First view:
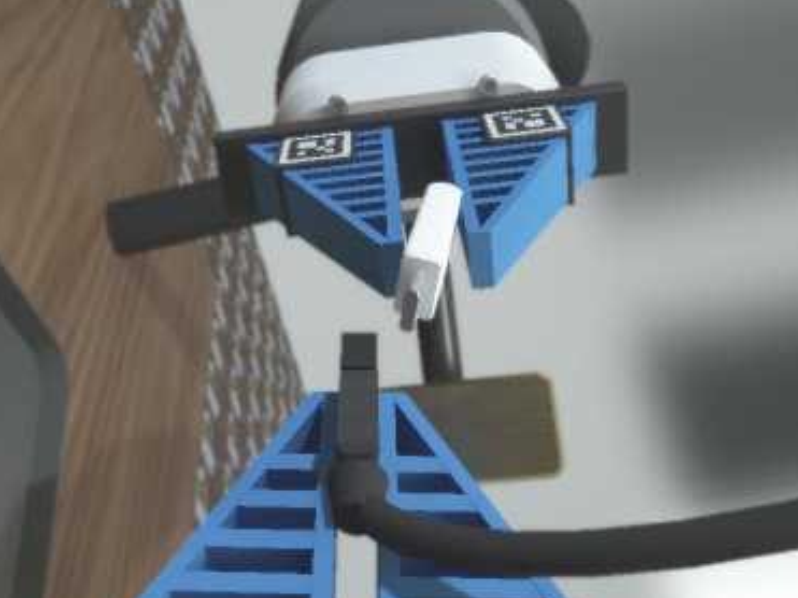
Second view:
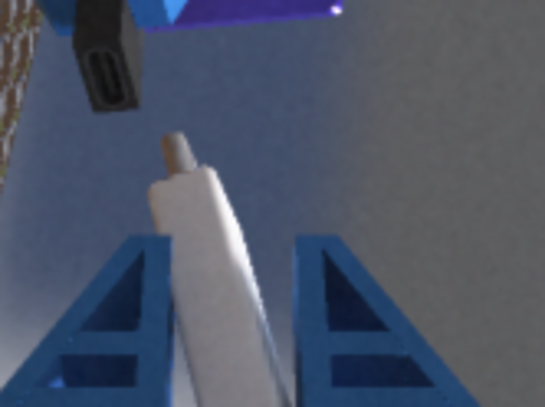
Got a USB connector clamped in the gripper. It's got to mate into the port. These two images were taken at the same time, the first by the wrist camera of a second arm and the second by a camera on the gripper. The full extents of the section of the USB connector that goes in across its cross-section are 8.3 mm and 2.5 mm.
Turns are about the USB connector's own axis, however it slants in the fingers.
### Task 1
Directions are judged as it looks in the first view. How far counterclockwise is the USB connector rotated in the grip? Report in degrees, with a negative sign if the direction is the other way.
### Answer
-15
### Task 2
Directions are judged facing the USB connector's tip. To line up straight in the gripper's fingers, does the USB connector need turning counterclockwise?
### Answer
yes
